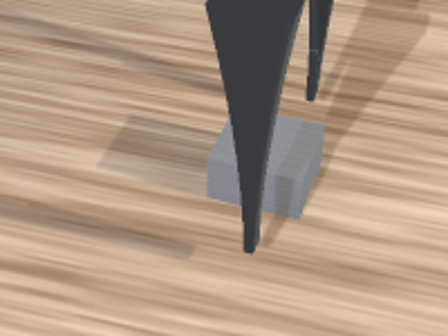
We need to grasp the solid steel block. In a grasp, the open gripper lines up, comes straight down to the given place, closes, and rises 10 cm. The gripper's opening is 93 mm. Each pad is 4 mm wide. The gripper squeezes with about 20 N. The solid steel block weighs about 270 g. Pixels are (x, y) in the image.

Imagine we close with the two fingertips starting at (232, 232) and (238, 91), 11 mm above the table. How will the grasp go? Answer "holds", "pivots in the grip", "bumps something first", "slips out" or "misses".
holds
